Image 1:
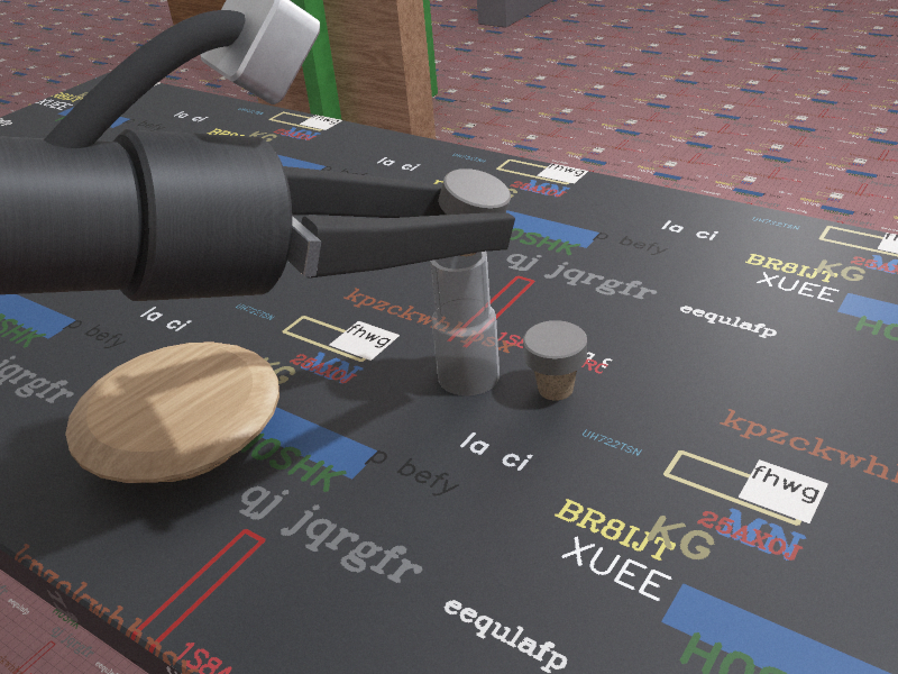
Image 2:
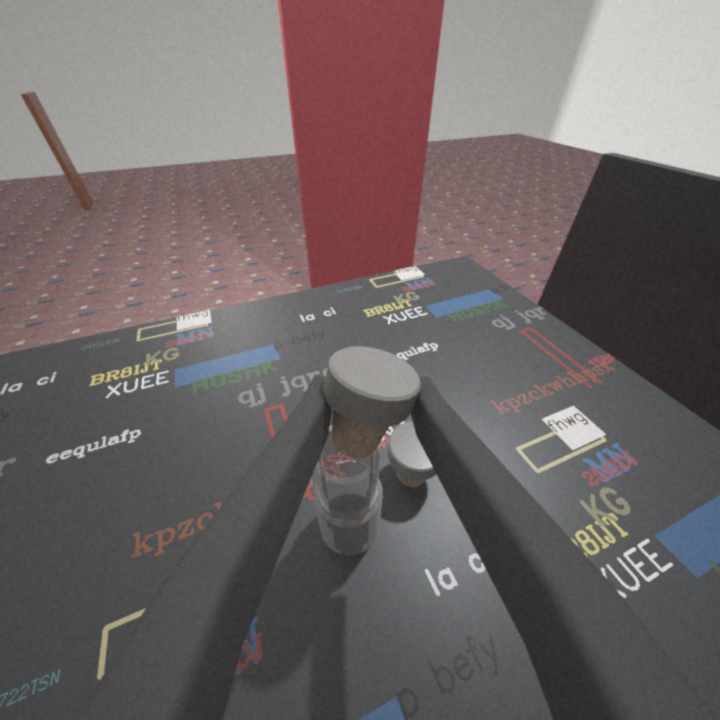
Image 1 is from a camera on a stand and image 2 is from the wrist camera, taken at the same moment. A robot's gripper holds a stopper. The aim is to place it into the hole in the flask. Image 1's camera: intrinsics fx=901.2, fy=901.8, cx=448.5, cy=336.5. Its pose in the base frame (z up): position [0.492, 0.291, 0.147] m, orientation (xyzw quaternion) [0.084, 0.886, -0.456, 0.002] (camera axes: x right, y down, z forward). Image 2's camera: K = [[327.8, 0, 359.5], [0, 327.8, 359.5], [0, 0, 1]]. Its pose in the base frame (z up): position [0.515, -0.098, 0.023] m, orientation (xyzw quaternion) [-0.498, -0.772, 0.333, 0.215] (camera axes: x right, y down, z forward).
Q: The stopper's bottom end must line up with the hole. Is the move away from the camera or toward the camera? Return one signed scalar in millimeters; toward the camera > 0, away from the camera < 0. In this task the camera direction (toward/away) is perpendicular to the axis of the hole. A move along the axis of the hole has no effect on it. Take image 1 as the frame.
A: -3.6
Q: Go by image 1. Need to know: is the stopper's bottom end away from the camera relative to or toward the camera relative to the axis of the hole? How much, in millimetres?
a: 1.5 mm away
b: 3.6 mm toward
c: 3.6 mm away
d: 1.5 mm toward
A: b
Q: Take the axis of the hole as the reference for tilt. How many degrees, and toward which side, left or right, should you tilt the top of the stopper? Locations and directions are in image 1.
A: 18 degrees, left
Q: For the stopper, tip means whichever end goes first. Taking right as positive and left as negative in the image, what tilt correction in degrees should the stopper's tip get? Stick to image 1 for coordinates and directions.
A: 18°
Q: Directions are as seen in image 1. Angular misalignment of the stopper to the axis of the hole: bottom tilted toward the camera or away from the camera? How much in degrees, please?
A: Away, 5 deg
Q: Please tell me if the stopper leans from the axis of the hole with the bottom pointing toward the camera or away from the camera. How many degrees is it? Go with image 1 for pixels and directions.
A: Away, 5 deg
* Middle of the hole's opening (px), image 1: (458, 256)
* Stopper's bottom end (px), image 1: (460, 245)
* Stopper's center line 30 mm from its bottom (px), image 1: (474, 198)
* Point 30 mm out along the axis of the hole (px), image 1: (454, 208)
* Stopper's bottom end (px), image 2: (354, 440)
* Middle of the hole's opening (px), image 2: (345, 450)
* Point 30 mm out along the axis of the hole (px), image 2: (343, 409)
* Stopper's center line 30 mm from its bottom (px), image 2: (371, 385)
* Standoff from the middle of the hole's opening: 9.1 mm
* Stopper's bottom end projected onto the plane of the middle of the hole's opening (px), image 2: (354, 451)
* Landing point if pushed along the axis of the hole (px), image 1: (461, 259)
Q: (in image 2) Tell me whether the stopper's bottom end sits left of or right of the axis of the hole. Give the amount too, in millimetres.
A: Right, 3.8 mm
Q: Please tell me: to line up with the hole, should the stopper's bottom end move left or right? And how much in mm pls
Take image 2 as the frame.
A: Left, 3.8 mm
